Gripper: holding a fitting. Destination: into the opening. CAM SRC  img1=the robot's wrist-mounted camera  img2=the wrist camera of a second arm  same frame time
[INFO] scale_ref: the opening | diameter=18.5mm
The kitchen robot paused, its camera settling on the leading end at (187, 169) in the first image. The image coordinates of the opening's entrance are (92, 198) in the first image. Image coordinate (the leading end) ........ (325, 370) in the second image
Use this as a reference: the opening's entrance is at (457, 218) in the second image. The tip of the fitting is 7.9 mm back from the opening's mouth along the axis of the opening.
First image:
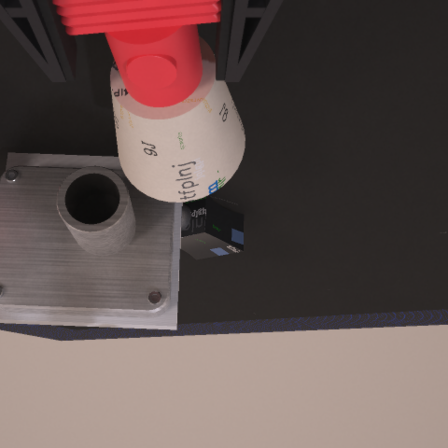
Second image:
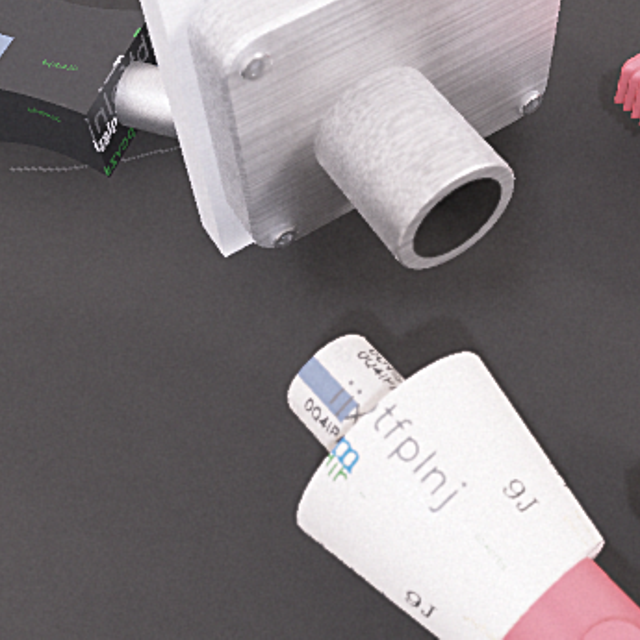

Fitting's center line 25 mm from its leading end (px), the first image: (176, 127)
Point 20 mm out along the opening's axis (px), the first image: (80, 171)
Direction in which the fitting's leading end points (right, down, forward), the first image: [0.12, 0.25, 0.96]
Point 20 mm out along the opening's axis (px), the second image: (532, 304)
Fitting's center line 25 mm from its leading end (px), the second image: (430, 483)
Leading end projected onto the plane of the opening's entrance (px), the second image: (300, 334)
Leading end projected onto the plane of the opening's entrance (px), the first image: (187, 180)
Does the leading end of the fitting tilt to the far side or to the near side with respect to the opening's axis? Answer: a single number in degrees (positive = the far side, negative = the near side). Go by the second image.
-3
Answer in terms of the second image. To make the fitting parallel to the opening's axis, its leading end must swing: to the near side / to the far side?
Far side
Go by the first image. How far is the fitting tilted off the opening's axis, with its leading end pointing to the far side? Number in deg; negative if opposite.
-2
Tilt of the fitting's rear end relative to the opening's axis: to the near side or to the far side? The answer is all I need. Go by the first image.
Far side
